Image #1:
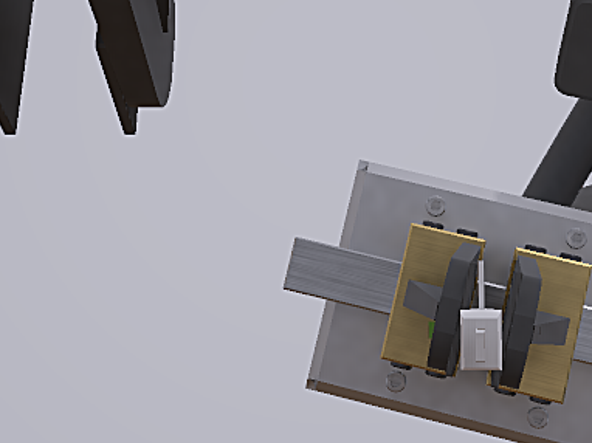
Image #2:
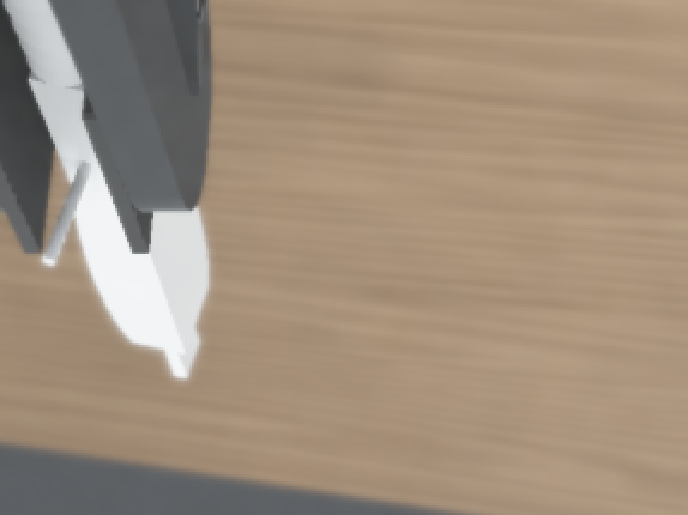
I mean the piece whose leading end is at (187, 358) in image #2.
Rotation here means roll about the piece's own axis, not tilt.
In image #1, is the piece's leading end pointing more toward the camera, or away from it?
Toward
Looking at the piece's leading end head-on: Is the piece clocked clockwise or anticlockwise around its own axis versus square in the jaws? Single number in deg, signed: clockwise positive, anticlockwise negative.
-14
